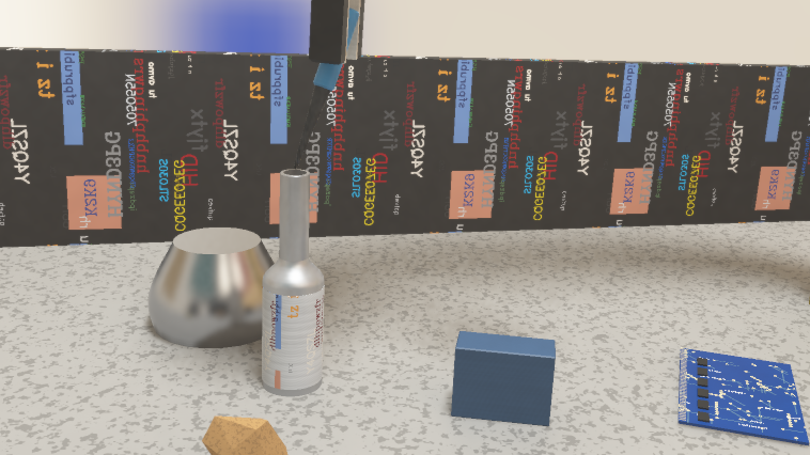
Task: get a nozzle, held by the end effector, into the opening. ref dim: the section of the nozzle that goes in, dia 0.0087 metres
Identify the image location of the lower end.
(294, 169)
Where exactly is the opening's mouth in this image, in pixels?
(295, 172)
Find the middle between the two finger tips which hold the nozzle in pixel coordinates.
(335, 60)
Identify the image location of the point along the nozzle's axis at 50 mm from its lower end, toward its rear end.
(326, 78)
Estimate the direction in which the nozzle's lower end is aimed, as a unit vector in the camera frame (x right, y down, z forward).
[-0.33, 0.95, 0.00]
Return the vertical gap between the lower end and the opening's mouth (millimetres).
0.5 mm
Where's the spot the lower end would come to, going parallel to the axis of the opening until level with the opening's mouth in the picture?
(294, 170)
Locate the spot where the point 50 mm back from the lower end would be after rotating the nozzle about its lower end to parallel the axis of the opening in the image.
(296, 73)
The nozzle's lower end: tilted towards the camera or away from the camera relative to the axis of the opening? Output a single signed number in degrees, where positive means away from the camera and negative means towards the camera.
-12
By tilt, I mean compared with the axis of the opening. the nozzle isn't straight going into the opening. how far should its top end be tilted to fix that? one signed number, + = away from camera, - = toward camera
-12°
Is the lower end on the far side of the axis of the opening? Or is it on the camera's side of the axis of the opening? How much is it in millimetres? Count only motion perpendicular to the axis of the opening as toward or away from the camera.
Hard to tell from this view: probably between 3.0 mm to the far side and 13.0 mm to the far side. A closer look or another angle would help.
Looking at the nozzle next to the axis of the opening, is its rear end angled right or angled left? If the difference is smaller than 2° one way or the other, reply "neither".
Right
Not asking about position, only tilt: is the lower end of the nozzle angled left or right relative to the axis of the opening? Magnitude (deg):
Left, 18°
